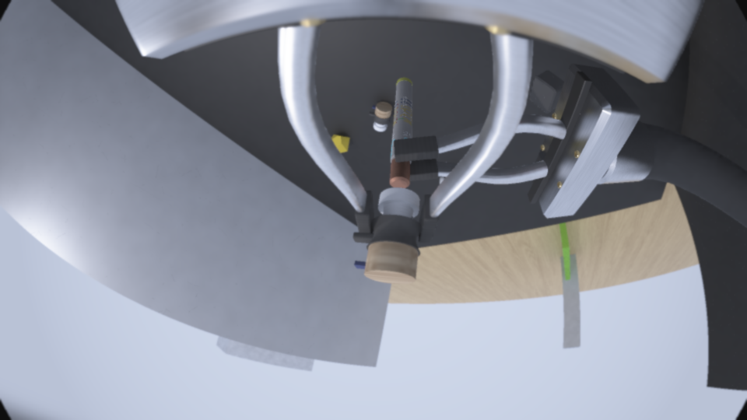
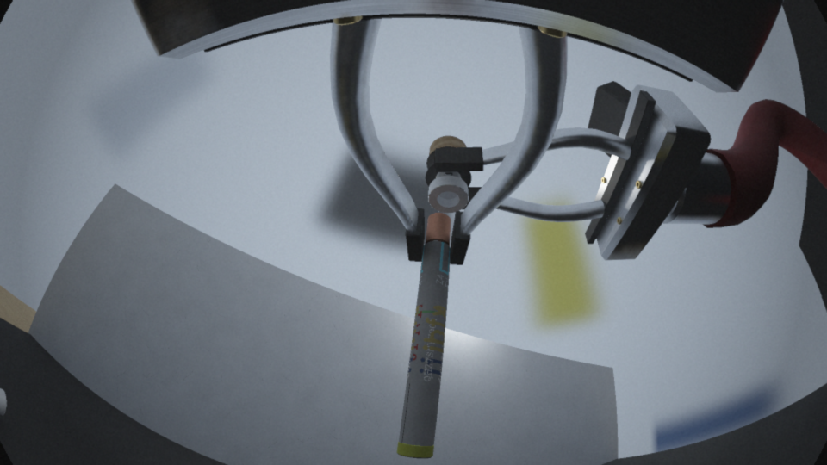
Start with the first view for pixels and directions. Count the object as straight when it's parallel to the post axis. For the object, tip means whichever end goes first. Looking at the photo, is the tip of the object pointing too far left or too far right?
It's pointing too far right.
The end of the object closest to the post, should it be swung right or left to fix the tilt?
It should be swung left.
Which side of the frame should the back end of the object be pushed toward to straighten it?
Right
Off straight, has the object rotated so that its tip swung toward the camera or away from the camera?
Toward the camera
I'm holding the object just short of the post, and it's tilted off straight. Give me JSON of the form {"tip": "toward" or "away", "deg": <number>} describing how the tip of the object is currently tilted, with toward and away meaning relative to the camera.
{"tip": "toward", "deg": 2}
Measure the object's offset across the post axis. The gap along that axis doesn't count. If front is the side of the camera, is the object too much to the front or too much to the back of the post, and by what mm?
Too much to the front, 4.4 mm.
